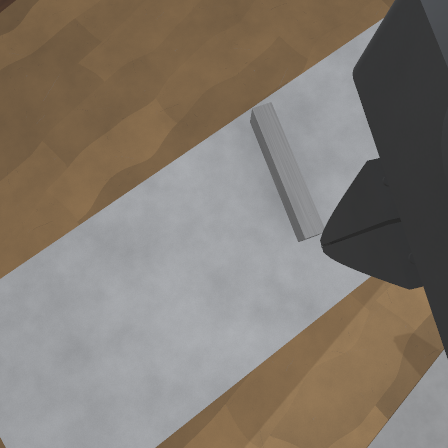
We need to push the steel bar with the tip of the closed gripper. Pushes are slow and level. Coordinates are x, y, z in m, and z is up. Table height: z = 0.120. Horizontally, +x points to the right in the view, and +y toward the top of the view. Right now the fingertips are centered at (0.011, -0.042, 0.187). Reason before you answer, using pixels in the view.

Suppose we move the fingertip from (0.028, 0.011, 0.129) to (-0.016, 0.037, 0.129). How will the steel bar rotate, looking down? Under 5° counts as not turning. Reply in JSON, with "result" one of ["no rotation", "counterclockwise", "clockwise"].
Center of mass: (284, 172)
Path: (325, 199) to (282, 175)
Looking along the push, its line passes 0.002 m left of the center of mass.
The fingertip meets that side 51° from head-on, so it slides along it, and the force ends up left of the center of mass.
That turns it clockwise.
Answer: {"result": "clockwise"}
